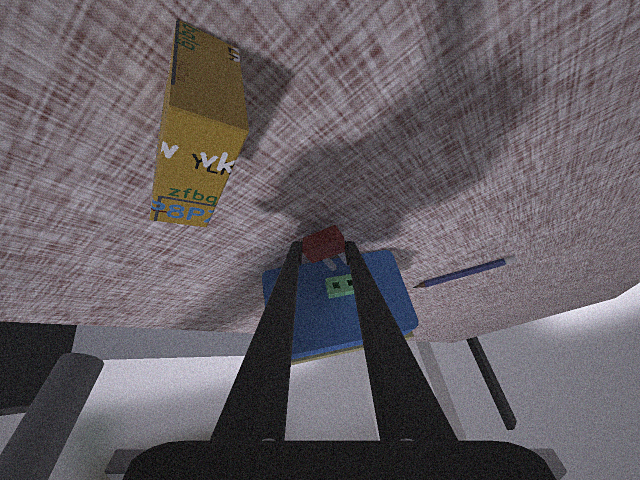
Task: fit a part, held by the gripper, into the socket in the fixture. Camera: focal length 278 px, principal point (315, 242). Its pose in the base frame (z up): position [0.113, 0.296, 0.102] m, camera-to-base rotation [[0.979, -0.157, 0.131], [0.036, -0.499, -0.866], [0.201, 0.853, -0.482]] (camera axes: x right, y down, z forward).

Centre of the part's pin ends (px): (341, 266)
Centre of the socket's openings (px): (343, 283)
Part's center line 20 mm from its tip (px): (328, 250)
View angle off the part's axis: 43.2°
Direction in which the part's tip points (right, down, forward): [0.50, 0.58, 0.64]
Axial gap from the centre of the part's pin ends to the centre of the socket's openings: 20.9 mm
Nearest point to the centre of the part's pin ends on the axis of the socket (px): (347, 272)
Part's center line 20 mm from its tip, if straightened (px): (345, 253)
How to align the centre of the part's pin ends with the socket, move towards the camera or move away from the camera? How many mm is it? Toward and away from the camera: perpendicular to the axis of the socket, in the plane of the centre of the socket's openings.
3.8 mm towards
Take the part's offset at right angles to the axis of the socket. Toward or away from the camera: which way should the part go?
Toward the camera
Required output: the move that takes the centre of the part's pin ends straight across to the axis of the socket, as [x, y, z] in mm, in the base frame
[2.7, 0.0, 5.9]
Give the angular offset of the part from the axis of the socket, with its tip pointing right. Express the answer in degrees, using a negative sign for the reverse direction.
34.4
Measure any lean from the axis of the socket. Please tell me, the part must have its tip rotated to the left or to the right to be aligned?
To the left.
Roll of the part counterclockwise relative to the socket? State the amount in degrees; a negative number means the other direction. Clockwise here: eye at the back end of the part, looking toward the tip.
-8.2
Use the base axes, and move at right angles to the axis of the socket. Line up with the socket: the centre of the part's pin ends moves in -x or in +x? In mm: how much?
2.7 mm +x
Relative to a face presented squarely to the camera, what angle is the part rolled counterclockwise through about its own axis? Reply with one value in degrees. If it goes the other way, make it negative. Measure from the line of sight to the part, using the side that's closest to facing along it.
-27.3
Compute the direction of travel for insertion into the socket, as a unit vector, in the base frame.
[0.00, -1.00, 0.00]
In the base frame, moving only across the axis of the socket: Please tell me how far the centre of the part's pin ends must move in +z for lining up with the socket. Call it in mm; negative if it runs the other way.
5.9
